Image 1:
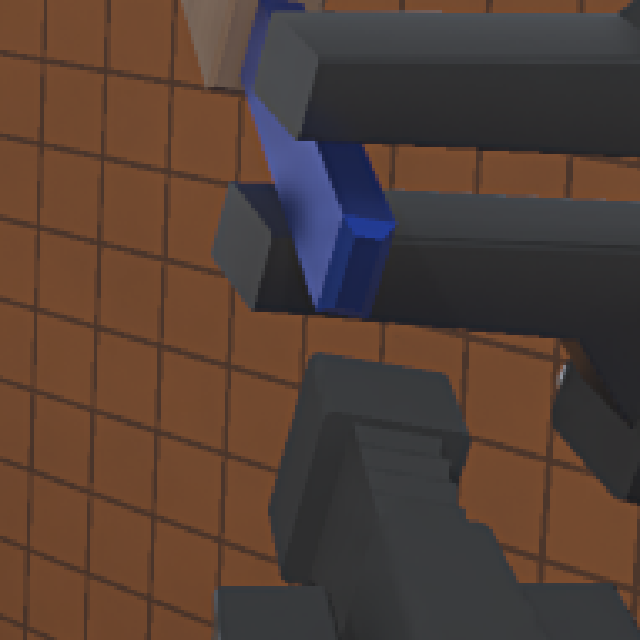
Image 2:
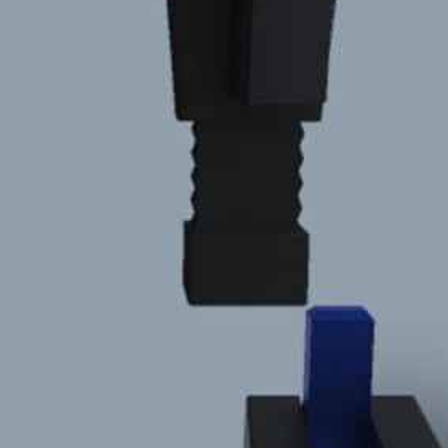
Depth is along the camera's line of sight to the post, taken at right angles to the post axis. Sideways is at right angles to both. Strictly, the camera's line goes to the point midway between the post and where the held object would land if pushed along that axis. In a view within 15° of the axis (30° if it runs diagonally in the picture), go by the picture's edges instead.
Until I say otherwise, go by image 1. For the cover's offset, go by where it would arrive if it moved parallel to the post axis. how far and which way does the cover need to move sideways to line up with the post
4.1 mm right
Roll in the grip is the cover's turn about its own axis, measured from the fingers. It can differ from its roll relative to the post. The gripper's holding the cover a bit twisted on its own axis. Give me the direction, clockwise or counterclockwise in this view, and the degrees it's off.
Clockwise, 11°
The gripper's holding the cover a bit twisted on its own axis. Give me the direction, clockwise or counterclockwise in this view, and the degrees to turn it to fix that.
Counterclockwise, 11°
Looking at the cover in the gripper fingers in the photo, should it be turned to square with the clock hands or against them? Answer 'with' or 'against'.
against
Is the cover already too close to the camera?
No
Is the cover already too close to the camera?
No
